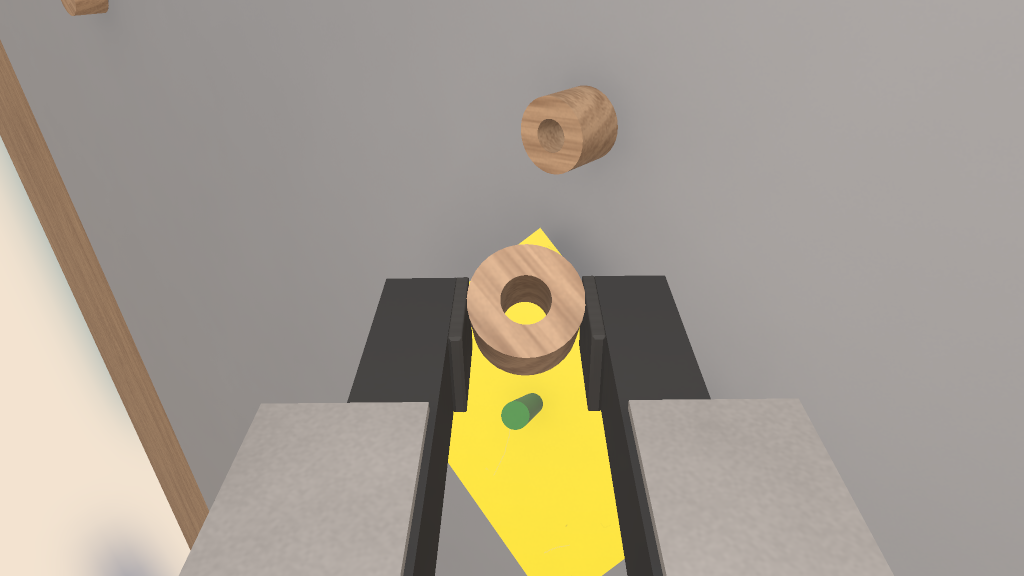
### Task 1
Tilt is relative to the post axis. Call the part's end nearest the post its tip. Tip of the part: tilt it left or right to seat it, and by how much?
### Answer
Right by 5°
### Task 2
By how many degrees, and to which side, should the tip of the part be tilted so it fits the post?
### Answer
5° to the right
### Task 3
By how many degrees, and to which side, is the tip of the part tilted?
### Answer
5° to the left
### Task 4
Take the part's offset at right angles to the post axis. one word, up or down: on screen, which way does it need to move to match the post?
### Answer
down
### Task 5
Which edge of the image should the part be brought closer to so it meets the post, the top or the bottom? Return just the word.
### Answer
bottom
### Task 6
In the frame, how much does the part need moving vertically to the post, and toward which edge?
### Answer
18.5 mm, toward the bottom edge
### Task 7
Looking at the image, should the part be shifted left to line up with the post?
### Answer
Yes
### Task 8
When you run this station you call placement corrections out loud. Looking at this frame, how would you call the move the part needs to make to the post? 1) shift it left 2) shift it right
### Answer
1
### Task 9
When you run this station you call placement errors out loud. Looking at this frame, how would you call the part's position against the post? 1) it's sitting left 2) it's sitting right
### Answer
2
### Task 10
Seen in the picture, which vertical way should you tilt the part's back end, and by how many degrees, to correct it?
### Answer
Down, 11°
